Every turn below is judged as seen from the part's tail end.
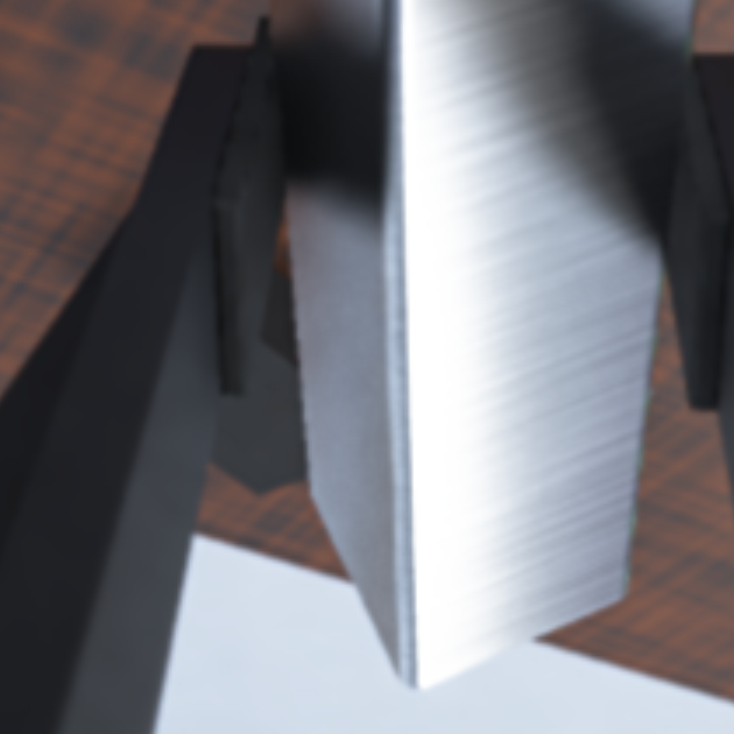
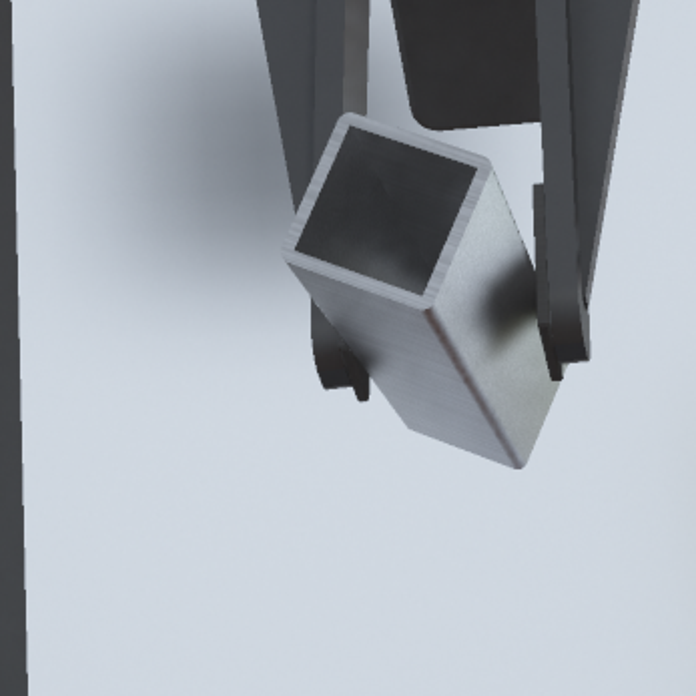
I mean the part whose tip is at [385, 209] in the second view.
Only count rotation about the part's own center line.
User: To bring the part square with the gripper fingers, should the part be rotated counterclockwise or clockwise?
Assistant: clockwise

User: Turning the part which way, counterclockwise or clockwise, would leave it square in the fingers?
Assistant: clockwise
